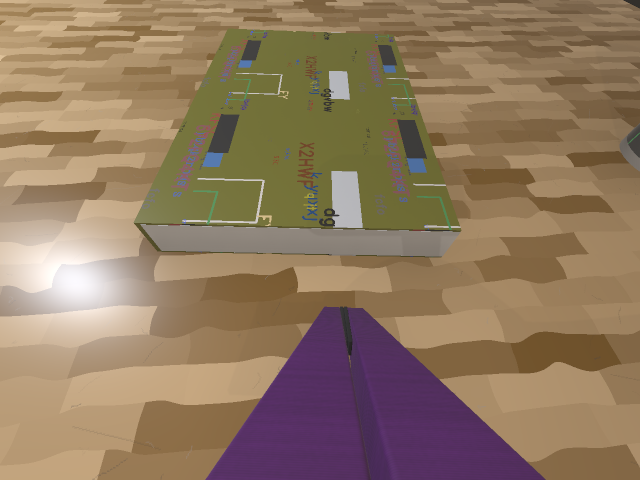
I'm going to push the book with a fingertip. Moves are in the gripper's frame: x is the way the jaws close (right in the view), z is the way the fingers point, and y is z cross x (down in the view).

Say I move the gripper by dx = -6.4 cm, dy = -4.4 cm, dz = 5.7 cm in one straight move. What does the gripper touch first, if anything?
The book

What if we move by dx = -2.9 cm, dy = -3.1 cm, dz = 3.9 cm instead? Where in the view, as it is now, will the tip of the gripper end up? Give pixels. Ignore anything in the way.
(278, 203)
